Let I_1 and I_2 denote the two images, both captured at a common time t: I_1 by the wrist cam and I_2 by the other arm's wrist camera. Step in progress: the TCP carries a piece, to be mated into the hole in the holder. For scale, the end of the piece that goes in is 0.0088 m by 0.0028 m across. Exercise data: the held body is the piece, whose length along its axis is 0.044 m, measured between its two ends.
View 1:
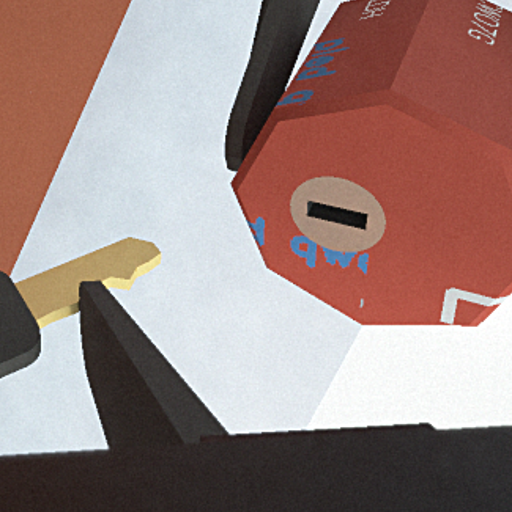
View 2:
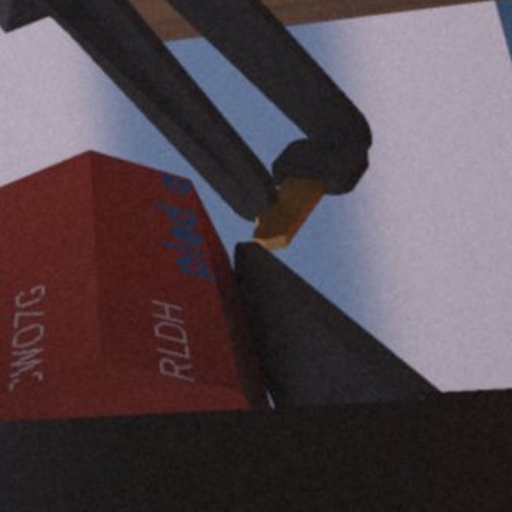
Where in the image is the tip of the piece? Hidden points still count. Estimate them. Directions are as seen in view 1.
(157, 252)
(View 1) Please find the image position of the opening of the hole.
(336, 214)
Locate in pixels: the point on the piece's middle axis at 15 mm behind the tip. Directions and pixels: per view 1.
(81, 284)
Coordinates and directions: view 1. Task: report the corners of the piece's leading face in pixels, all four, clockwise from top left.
(153, 242), (161, 252), (160, 263), (152, 252)
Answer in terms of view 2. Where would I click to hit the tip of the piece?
(258, 245)
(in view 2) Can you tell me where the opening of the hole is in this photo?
(126, 256)
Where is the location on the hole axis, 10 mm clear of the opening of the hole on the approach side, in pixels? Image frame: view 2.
(122, 222)
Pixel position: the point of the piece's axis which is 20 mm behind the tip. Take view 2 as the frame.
(296, 196)
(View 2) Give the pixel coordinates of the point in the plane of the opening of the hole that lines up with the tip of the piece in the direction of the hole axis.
(272, 285)
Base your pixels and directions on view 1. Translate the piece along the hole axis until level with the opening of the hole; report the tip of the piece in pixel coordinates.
(181, 215)
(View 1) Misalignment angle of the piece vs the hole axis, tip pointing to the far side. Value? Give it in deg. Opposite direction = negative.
-16
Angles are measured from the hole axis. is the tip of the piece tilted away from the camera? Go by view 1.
no
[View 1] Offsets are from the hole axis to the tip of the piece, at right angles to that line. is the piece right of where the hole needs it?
no
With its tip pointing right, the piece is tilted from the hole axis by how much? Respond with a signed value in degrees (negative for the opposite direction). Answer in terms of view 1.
32
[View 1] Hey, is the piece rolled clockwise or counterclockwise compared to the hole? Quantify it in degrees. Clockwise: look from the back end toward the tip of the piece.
9° clockwise
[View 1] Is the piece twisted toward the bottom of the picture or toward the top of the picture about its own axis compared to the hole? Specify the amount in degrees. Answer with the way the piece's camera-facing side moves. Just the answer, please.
9° down
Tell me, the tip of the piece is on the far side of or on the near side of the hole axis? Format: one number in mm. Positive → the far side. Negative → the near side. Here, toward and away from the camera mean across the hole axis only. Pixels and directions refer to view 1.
17.0
